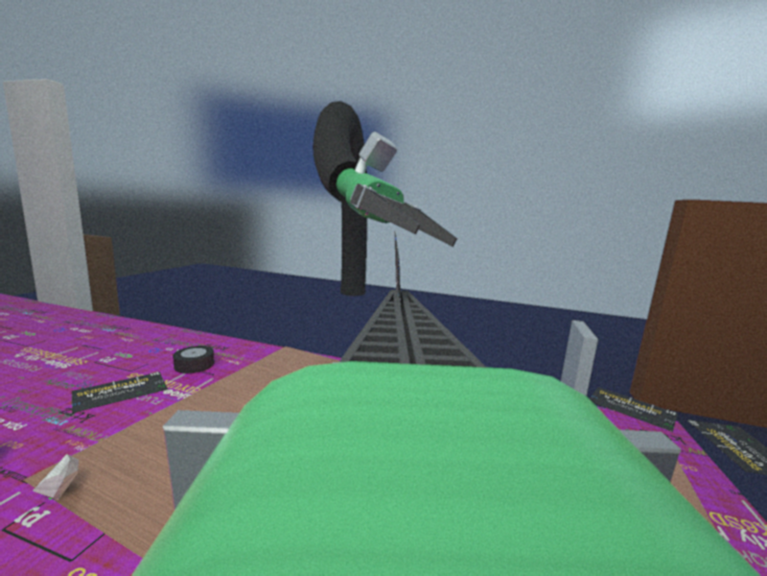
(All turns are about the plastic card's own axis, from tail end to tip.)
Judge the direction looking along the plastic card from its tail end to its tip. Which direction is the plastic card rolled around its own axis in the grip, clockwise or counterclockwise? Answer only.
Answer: Counterclockwise
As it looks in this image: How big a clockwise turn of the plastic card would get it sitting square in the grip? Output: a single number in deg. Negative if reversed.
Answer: 5
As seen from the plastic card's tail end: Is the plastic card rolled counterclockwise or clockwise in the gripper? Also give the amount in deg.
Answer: Counterclockwise, 5°
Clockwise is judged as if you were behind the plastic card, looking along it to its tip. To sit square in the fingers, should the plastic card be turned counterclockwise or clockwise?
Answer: Clockwise
